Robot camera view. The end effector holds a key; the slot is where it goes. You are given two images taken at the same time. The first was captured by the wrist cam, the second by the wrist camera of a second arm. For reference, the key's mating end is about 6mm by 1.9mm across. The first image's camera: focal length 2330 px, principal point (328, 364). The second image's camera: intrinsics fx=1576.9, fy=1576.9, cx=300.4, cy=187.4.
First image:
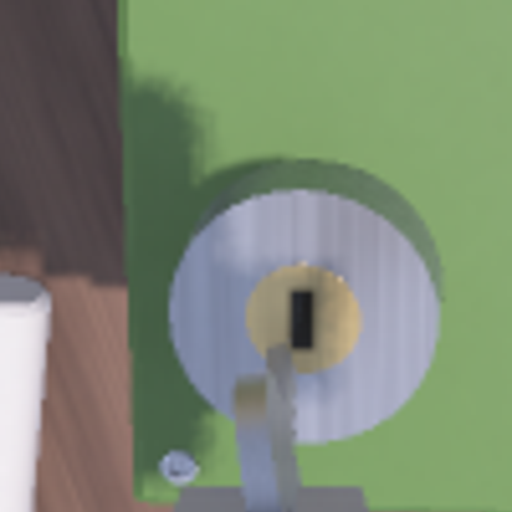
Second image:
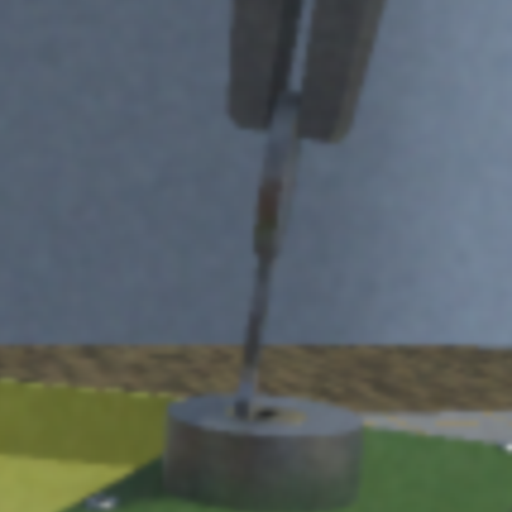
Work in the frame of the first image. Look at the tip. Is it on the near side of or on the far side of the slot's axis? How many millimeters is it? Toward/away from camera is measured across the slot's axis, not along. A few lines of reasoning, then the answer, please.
The first image: tip at (283, 360), slot at (303, 319)
The second image: tip at (242, 416), slot at (266, 414)
Let g be the gap along the axis, d the offset away from the first image's camera, and s the offset to the right in the first image
s ≈ -0.9 mm
In the first image it looks 4.7 mm out along the axis: 0.37 g + 0.93 d = 4.7
In the second image it looks -0.5 mm out along the axis: 0.98 g - 0.17 d - 0.1 s = -0.5
Solving: g = 0.3 mm, d = 5.0 mm
So: far side, 5.0 mm
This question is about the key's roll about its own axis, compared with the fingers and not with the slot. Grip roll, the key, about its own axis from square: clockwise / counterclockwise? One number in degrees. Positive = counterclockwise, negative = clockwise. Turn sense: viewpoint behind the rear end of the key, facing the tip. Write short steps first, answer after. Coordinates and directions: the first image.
Across its tip, its midline runs from (274, 362) to (292, 358)
Square in the fingers, that would run from (274, 360) to (292, 360)
So it's rolled about 11° counterclockwise
So: +11
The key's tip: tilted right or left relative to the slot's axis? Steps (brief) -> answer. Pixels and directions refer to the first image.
Tip at (283, 360)
30 mm back along its center line: (277, 481)
If it were straight, that would be at (248, 482)
The difference has a component of 27.2 px right
At about 10.83 px/mm, that's 27.2 / 10.83 = 2.5 mm
Its rear end leans asin(2.5 / 30) = 5° that way, so its tip points left
So: left
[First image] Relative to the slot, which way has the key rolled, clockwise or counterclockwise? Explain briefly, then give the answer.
Across its tip, its midline runs from (274, 362) to (292, 358)
Matched to the slot, that would run from (274, 360) to (292, 360)
So it's rolled about 11° counterclockwise
So: counterclockwise
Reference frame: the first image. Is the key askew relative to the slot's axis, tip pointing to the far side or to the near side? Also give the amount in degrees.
far side, 2 deg
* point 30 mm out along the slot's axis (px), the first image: (271, 436)
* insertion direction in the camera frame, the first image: [0.09, -0.38, 0.92]
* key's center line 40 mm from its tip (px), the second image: (287, 131)
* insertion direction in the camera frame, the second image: [-0.07, 1.00, 0.06]
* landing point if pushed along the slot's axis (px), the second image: (241, 418)
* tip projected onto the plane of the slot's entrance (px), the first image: (283, 359)
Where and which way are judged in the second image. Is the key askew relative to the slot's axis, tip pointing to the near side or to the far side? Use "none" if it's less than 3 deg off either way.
none
